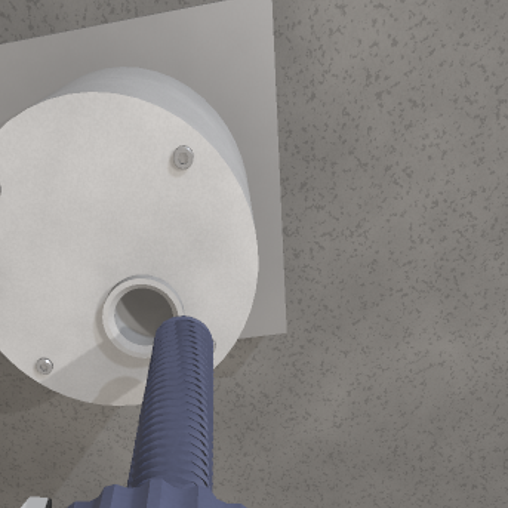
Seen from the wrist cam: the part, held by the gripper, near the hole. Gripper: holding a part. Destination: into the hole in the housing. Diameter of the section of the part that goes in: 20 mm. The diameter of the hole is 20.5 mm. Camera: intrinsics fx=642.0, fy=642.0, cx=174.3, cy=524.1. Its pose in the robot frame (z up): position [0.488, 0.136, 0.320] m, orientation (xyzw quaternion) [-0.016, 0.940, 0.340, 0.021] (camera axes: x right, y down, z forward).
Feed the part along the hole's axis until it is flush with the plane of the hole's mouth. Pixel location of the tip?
(185, 324)
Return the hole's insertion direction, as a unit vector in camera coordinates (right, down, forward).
[0.05, -0.64, 0.77]
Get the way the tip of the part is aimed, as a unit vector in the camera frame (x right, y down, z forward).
[0.05, -0.64, 0.77]
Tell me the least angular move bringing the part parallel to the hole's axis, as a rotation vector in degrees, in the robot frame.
[0, 0, 0]
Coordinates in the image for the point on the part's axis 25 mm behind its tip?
(180, 379)
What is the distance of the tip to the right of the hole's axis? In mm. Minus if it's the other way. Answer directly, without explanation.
14.6
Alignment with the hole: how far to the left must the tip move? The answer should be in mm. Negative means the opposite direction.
14.6
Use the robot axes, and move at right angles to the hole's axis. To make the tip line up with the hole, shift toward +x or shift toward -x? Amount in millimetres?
+x, 14.5 mm
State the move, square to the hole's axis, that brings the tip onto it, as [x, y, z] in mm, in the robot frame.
[14.5, -1.2, 0.0]
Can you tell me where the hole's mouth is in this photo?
(143, 319)
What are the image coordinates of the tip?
(183, 343)
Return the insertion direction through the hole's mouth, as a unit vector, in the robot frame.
[0.00, 0.00, -1.00]
